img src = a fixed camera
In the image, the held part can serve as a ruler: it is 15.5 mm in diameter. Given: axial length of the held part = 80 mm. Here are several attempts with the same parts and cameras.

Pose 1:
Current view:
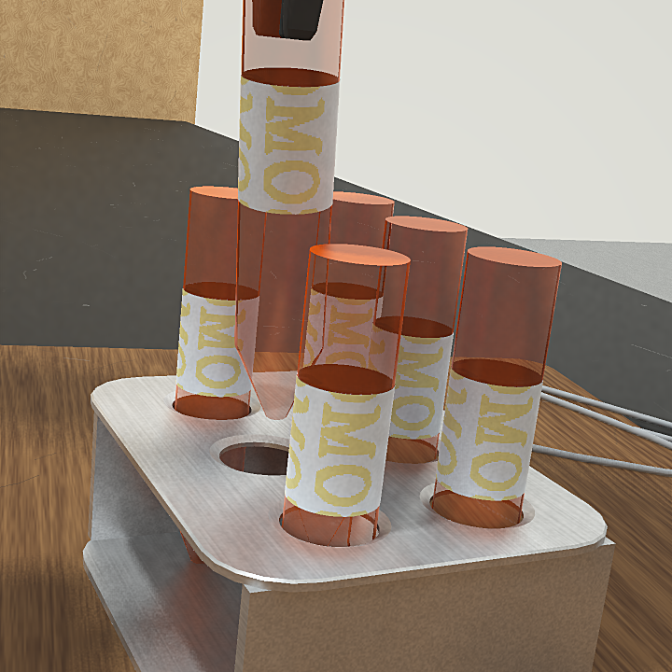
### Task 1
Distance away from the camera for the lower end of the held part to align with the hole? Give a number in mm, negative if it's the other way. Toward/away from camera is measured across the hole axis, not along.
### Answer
+4.8

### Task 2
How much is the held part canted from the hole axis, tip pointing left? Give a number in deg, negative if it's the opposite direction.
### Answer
-3

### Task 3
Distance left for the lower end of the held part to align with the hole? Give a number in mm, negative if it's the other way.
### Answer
+1.5

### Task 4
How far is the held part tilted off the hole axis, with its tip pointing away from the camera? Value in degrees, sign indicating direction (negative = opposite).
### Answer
+9

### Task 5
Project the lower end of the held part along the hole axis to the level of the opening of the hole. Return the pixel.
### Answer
(271, 464)

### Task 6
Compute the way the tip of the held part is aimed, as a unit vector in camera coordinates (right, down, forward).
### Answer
[-0.06, 0.91, 0.41]

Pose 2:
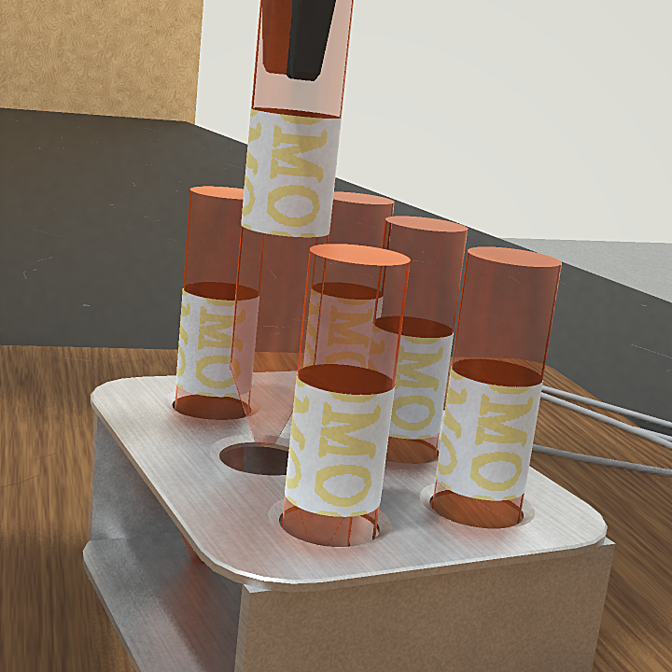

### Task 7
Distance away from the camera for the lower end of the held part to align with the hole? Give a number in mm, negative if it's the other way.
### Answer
0.0

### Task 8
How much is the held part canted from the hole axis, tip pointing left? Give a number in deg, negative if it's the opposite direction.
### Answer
0

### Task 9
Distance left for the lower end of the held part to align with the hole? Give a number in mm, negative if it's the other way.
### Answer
0.0

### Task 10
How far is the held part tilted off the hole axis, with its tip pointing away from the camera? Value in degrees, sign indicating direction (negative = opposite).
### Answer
0

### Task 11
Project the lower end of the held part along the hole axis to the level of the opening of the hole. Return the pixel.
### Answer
(264, 454)

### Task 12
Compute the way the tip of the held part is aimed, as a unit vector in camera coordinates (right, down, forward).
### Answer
[-0.11, 0.96, 0.26]

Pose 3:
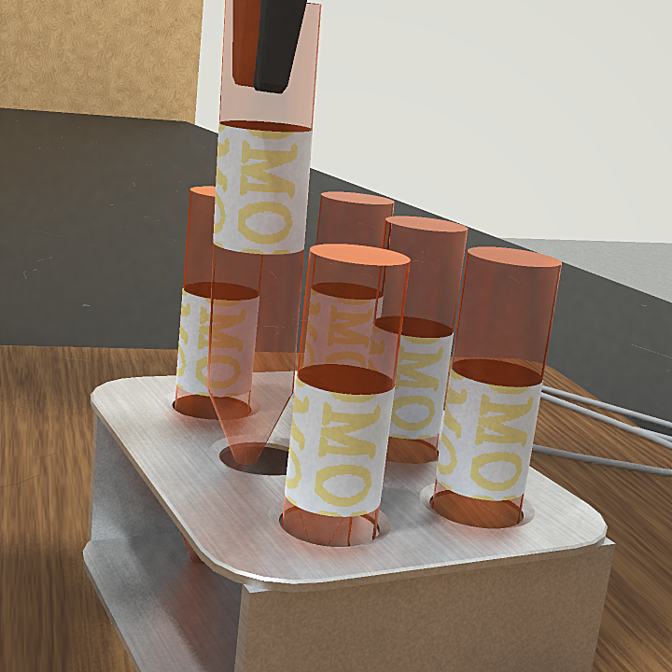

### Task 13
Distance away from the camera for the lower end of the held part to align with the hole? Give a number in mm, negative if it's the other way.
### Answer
+4.6

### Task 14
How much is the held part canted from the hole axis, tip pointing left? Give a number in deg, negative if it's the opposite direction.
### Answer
-2

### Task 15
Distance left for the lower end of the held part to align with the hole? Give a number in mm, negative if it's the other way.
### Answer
-3.2

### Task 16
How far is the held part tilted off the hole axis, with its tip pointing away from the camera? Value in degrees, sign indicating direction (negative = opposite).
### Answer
+1

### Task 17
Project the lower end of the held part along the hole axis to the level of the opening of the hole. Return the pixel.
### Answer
(245, 461)

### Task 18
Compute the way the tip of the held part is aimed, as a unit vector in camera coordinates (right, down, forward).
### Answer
[-0.08, 0.96, 0.28]

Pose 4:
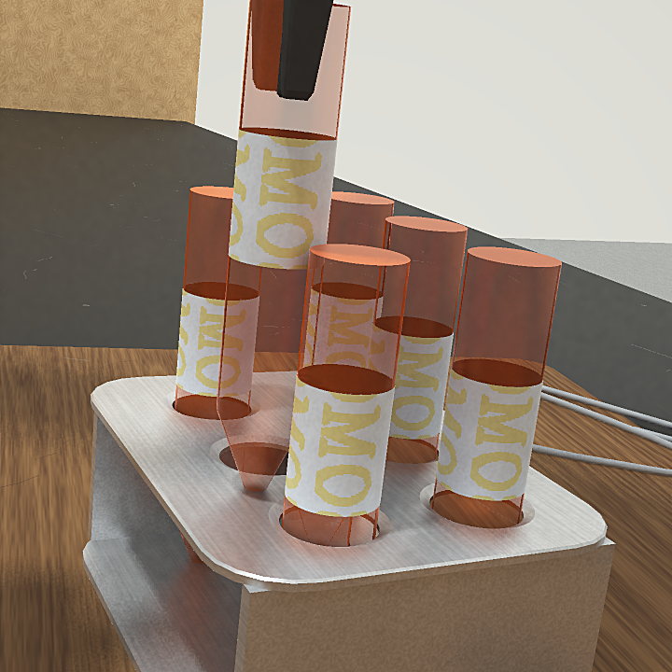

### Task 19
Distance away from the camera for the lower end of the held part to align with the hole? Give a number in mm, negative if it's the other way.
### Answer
+16.1

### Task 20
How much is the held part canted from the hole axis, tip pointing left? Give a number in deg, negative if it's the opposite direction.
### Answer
0

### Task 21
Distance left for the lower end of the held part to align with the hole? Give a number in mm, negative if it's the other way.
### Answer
-1.0

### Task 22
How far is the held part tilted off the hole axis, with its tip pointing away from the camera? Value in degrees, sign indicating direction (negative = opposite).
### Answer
0

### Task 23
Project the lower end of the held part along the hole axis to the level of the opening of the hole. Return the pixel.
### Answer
(255, 488)

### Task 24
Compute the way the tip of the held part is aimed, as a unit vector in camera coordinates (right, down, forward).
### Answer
[-0.11, 0.96, 0.26]

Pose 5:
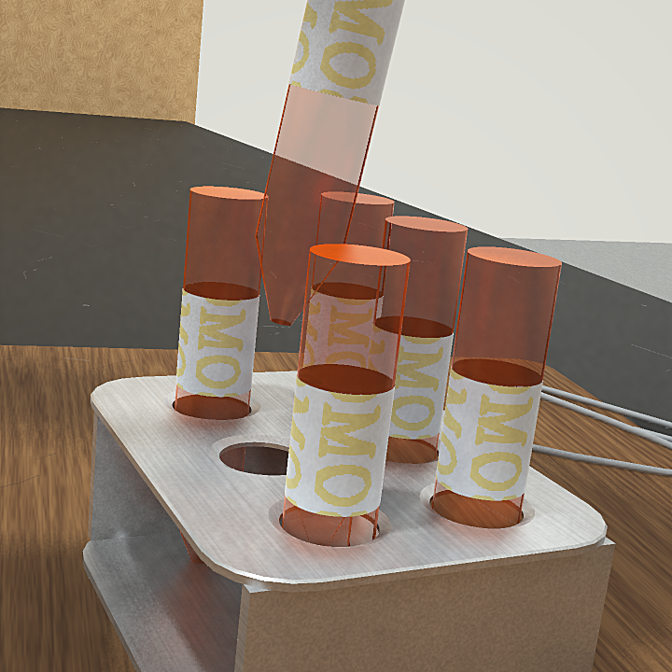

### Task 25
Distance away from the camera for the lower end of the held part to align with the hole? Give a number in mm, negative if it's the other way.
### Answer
+4.6

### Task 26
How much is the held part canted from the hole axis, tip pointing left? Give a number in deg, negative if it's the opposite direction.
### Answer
+7

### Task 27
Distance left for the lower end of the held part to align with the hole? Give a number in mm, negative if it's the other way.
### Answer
+0.8

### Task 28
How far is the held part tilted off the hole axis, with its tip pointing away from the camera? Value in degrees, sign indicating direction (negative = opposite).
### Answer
-1

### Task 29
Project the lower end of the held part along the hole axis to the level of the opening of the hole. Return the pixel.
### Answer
(267, 463)

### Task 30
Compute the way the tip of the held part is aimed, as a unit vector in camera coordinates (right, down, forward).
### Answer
[-0.23, 0.95, 0.23]
